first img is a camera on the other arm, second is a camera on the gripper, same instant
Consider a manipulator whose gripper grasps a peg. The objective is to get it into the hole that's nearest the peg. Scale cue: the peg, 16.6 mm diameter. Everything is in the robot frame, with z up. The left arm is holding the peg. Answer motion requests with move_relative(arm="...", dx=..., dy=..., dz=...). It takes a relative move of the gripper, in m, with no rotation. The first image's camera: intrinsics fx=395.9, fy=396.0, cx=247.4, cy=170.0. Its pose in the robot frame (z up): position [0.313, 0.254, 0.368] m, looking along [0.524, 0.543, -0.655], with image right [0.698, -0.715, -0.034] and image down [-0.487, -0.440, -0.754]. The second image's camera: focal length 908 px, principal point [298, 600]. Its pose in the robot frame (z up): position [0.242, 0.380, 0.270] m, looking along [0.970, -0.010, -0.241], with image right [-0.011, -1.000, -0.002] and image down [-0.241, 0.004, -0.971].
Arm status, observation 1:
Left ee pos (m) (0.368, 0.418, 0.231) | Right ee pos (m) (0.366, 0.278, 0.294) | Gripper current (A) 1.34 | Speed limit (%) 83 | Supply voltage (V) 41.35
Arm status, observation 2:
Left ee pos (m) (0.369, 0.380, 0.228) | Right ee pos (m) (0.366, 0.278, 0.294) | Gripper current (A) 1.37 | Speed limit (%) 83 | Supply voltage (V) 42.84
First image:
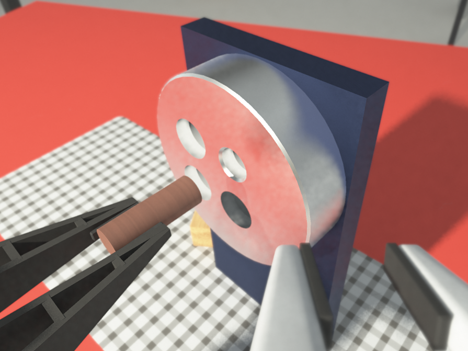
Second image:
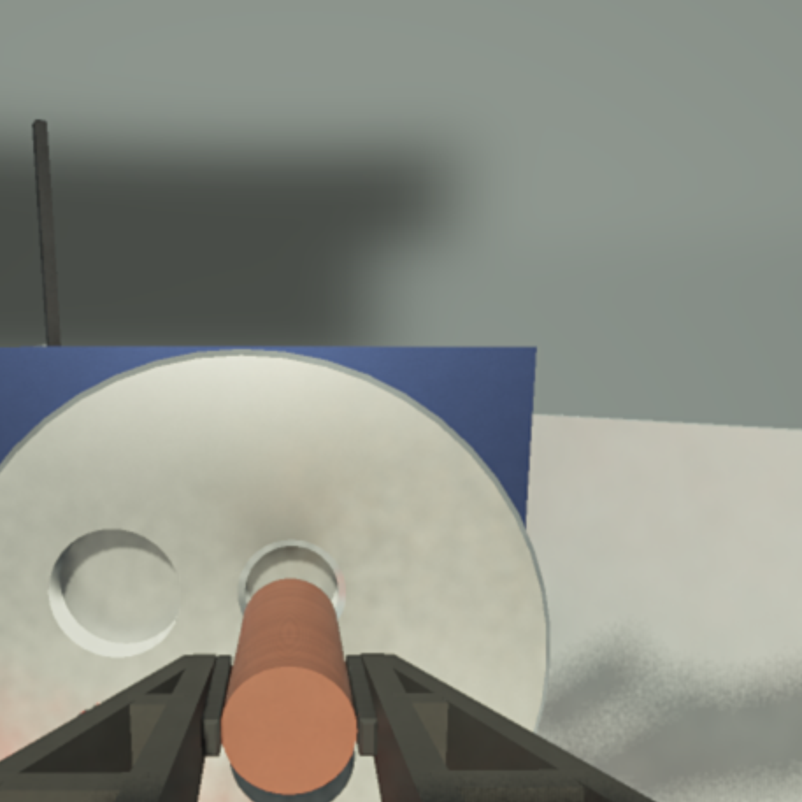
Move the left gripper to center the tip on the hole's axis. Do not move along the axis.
move_relative(arm="left", dx=0.000, dy=0.000, dz=-0.001)
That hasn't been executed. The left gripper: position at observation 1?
(0.368, 0.418, 0.231)
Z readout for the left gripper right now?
0.228
